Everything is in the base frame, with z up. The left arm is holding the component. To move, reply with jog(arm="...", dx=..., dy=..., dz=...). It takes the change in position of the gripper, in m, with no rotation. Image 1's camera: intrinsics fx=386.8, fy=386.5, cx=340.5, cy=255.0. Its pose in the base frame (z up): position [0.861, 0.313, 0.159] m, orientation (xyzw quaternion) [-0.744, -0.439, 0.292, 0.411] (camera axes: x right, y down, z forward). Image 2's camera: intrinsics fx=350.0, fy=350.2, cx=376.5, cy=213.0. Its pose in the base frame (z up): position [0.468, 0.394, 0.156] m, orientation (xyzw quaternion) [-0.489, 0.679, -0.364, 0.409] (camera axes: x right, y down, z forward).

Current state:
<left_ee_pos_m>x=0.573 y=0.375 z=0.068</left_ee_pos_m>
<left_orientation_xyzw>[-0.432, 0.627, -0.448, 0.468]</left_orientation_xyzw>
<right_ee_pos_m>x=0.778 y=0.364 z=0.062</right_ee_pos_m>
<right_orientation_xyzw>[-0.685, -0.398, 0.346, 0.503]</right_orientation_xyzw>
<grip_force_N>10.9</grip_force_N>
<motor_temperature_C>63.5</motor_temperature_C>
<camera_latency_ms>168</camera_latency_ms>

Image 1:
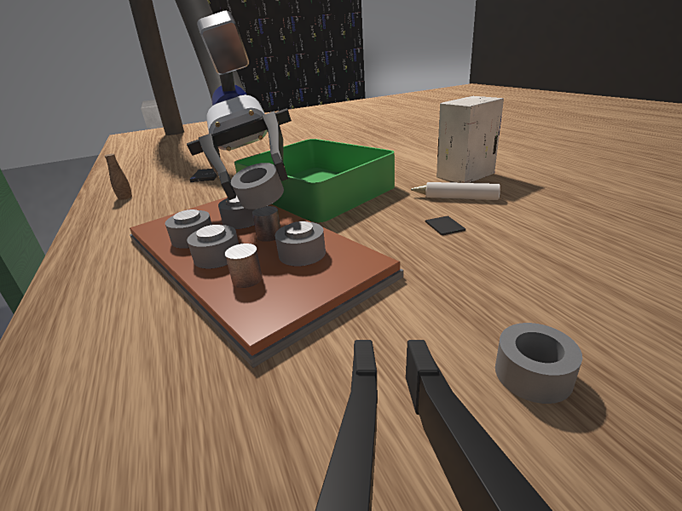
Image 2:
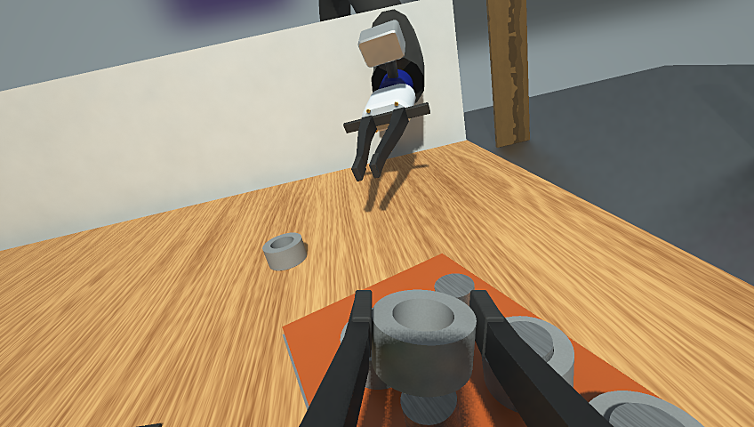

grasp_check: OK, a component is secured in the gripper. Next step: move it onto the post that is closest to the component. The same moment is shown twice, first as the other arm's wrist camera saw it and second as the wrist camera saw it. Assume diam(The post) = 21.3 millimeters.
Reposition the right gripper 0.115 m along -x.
jog(arm="right", dx=-0.115, dy=0.000, dz=0.000)
